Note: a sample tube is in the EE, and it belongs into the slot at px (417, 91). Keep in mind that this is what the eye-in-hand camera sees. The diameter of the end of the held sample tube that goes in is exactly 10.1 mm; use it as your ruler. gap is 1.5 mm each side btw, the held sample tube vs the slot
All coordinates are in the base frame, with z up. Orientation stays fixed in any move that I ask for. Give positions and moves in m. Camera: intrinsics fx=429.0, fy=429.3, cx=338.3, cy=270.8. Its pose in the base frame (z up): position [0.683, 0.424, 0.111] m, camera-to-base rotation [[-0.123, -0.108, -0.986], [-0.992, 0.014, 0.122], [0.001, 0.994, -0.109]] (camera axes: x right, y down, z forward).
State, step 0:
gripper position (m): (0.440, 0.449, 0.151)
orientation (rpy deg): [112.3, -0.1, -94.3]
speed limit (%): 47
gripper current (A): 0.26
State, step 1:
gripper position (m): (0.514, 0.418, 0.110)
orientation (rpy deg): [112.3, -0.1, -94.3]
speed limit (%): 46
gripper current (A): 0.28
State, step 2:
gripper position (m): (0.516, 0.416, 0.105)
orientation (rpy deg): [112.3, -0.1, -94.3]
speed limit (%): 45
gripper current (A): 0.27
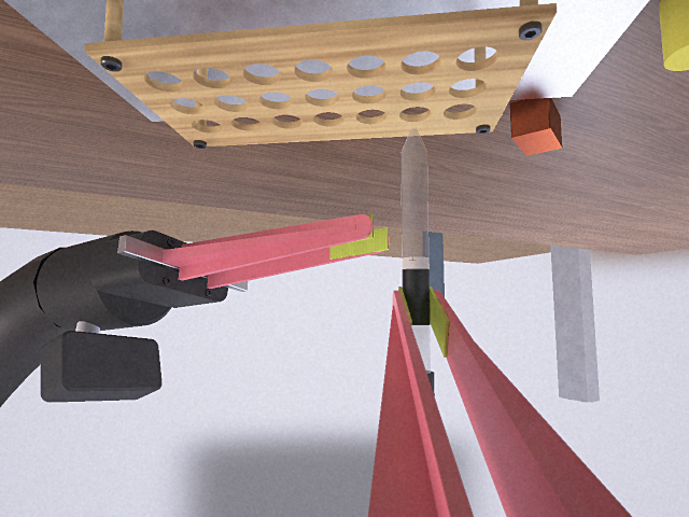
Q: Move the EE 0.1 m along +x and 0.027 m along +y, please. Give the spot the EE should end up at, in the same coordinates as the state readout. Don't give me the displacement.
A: (0.616, 0.443, 0.105)
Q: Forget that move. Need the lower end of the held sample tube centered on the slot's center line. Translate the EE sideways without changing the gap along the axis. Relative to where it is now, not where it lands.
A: (0.007, -0.001, 0.000)
